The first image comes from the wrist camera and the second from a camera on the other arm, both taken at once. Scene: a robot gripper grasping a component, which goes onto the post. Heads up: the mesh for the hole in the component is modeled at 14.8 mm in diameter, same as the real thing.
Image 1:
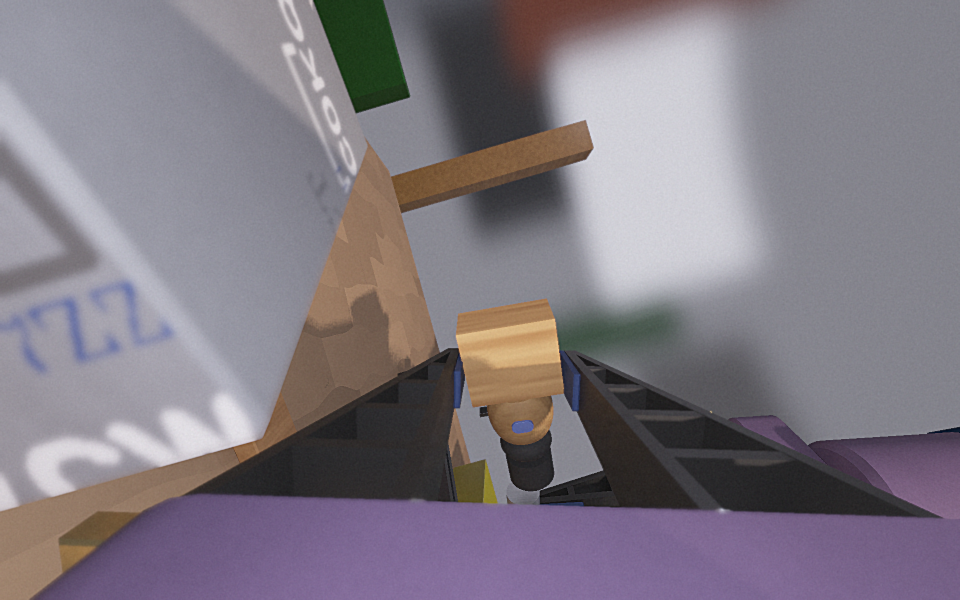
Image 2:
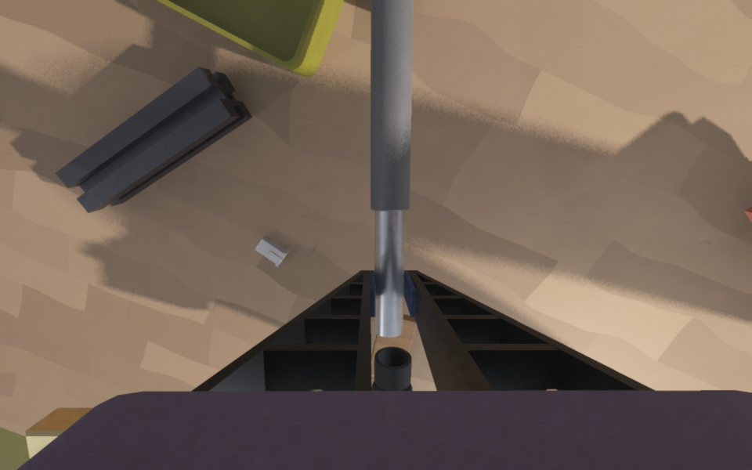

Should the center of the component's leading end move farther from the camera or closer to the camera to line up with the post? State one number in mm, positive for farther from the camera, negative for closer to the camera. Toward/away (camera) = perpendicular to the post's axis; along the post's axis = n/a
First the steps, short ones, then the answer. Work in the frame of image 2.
Image 2: leading end at [393, 357], post at [388, 330]
Image 1: leading end at [532, 473], post at [522, 491]
Let g be the gap along the axis, d the offset away from image 2's camera, and s the offset to the right in image 2
s ≈ 2.3 mm
In image 2 it looks 12.2 mm out along the axis: 0.91 g - 0.42 d = 12.2
In image 1 it looks 4.2 mm across the axis (right is positive): -0.99 d + 0.12 s = 4.2
Solving: g = 11.6 mm, d = -4.0 mm
Answer: +4.0
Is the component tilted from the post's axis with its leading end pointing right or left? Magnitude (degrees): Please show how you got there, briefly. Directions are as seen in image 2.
Leading end at [393, 357]
10 mm back along its center line: [392, 374]
If it were straight, that would be at [392, 376]
The difference has a component of 0.3 px left
At about 2.05 px/mm, that's 0.3 / 2.05 = 0.1 mm
Its back end leans asin(0.1 / 10) = 1° that way, so its leading end points right
Answer: right, 1°
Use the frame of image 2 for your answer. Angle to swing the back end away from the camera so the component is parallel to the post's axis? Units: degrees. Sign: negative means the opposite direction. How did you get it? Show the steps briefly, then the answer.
Leading end at [393, 357]
10 mm back along its center line: [392, 374]
If it were straight, that would be at [392, 376]
The difference has a component of 1.2 px farther from the camera
At about 1.16 px/mm, that's 1.2 / 1.16 = 1.0 mm
Its back end leans asin(1.0 / 10) = 6° that way, so its leading end points closer to the camera
Answer: -6
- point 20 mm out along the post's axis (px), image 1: [520, 455]
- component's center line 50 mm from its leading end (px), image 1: [513, 370]
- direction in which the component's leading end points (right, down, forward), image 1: [0.19, 0.91, 0.38]
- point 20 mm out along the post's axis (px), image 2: [388, 368]
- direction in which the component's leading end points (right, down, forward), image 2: [0.01, -0.97, -0.25]
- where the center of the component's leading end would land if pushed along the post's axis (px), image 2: [393, 334]
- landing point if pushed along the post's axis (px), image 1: [533, 494]
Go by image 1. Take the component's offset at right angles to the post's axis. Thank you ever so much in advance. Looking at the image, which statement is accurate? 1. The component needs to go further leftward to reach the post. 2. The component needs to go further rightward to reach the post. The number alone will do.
1
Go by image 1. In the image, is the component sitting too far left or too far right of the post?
Right
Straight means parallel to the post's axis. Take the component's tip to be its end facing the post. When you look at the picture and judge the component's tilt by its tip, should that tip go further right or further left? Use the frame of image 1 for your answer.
The tip should go further left.
